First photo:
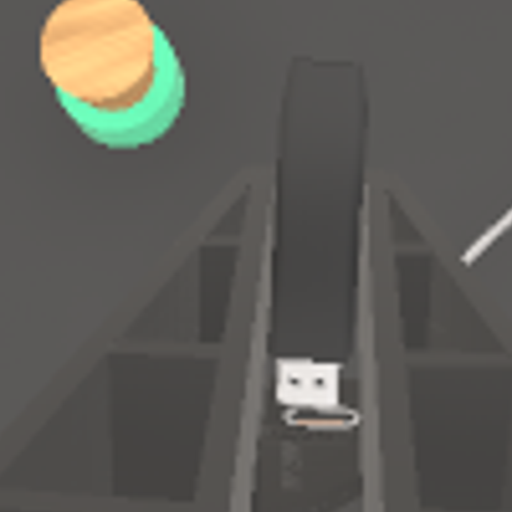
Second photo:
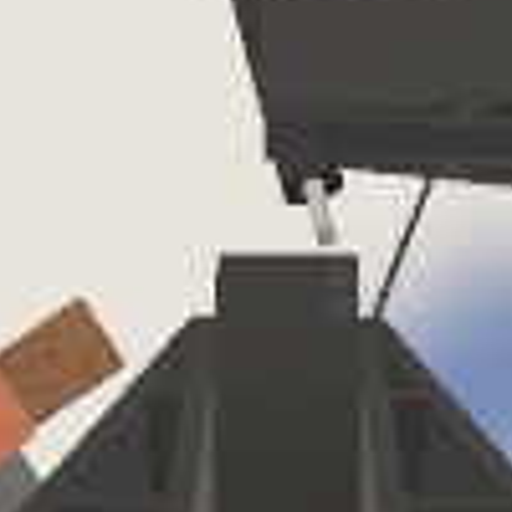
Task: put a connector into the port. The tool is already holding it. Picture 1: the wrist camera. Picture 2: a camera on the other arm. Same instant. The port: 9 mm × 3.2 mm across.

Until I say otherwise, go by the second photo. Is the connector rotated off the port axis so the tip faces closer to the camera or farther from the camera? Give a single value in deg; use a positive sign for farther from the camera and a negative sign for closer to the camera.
-1

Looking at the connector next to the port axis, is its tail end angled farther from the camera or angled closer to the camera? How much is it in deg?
1 degree farther

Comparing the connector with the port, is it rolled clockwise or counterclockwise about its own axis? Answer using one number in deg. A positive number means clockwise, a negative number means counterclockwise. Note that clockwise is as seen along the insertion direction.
+5

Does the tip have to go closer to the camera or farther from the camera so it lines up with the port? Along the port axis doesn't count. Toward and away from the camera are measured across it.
farther

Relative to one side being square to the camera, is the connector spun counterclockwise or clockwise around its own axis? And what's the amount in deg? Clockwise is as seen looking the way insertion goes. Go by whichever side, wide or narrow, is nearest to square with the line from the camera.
Hard to tell from this view: probably between 10 degrees clockwise and 28 degrees counterclockwise. A closer look or another angle would help.

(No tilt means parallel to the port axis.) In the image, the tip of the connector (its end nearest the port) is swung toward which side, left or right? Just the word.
right

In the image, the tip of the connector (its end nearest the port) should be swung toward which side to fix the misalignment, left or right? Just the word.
left

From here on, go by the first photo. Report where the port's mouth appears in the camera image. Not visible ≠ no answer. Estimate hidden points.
(321, 417)

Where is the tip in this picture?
(306, 402)

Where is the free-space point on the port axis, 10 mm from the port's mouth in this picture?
(324, 356)

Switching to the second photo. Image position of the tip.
(326, 237)

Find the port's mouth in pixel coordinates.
(305, 271)

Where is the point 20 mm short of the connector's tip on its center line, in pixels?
(288, 100)

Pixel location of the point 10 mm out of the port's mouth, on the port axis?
(305, 198)

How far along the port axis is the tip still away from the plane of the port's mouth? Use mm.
4.0 mm

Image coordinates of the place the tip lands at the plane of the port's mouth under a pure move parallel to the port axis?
(326, 267)

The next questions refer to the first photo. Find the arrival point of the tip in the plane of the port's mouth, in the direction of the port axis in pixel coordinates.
(305, 426)
